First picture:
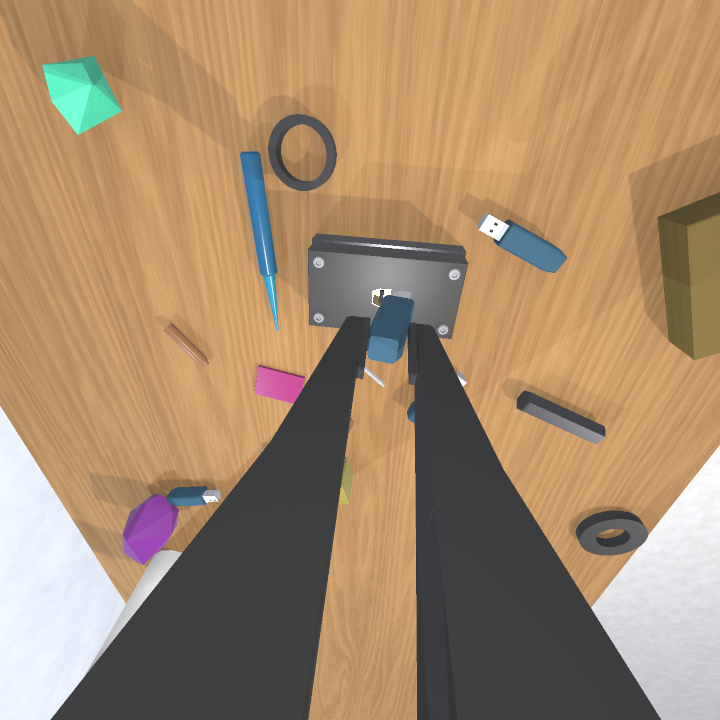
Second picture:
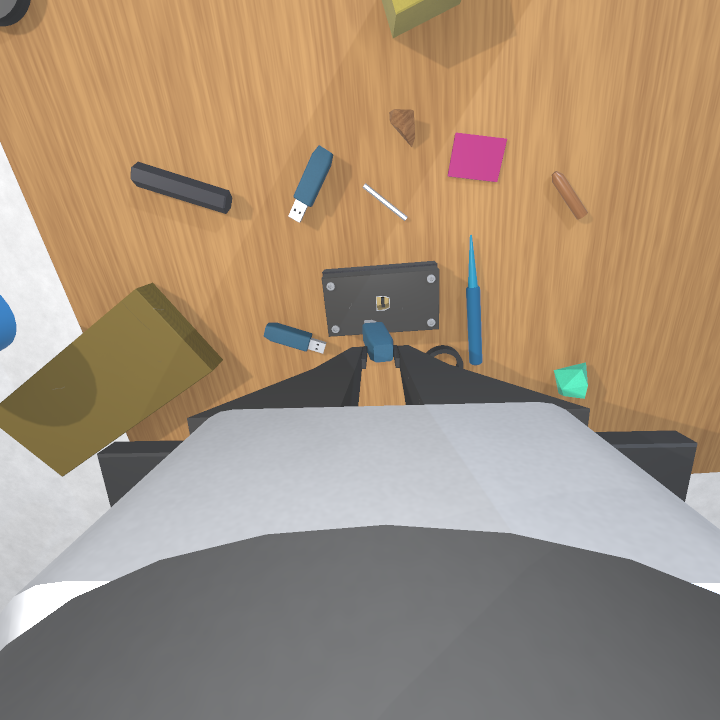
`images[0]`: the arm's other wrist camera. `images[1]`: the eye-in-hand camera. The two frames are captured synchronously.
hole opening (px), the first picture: [381, 298]
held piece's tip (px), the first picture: [401, 299]
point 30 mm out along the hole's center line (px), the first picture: [378, 324]
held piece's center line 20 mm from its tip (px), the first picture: [394, 318]
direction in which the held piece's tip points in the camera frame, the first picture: [0.23, -0.50, 0.83]
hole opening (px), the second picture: [383, 303]
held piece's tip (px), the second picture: [370, 325]
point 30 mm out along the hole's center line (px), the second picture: [384, 316]
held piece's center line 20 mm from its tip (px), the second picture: [375, 336]
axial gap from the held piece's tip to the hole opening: 20.2 mm
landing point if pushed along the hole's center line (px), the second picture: [370, 316]
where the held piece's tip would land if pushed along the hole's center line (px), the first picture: [401, 283]
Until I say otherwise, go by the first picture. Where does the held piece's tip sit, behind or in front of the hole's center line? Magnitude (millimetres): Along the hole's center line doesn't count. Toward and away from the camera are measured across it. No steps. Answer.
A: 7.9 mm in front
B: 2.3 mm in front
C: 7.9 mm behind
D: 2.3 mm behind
A
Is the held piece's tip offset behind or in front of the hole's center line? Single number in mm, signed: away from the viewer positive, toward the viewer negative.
-7.9
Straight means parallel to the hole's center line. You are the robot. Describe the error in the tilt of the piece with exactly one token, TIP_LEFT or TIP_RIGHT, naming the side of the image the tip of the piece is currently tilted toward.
TIP_RIGHT
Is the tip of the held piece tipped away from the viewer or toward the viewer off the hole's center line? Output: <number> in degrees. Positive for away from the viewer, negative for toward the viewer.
0
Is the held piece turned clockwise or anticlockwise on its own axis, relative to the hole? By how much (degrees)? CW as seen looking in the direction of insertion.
2° clockwise
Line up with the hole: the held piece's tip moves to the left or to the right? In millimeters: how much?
9.5 mm left
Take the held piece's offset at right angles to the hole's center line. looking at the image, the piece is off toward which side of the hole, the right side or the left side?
the right side
